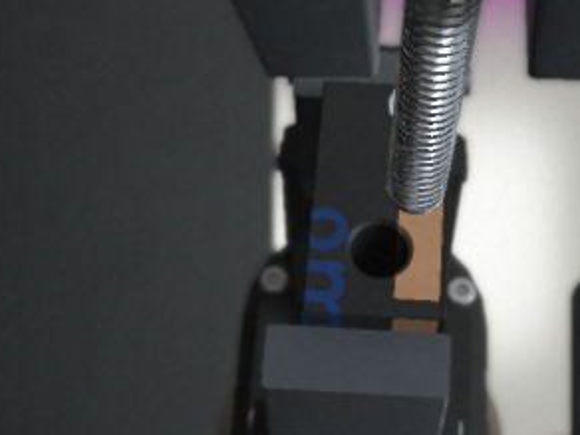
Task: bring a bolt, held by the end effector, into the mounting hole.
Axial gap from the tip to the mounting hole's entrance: 13 mm
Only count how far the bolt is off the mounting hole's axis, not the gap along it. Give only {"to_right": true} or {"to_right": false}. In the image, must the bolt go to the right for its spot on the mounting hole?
{"to_right": false}
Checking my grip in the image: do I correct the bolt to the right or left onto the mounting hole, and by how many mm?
Left, 3 mm
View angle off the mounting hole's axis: 25 deg
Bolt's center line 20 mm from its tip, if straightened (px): [429, 77]
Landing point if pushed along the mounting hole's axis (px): [409, 244]
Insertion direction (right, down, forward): [-0.08, 0.30, 0.95]
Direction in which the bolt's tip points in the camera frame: [-0.09, 0.29, 0.95]
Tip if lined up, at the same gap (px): [383, 194]
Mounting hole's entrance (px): [379, 248]
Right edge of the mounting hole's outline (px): [409, 251]
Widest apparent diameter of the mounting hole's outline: 59 px
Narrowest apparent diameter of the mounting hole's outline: 53 px
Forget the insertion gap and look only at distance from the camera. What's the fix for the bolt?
Move it toward the camera.
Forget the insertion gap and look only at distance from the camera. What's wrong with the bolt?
Too far from the camera.
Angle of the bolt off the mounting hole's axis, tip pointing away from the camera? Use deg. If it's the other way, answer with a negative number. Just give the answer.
1
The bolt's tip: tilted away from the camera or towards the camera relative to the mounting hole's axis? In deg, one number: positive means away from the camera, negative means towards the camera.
1
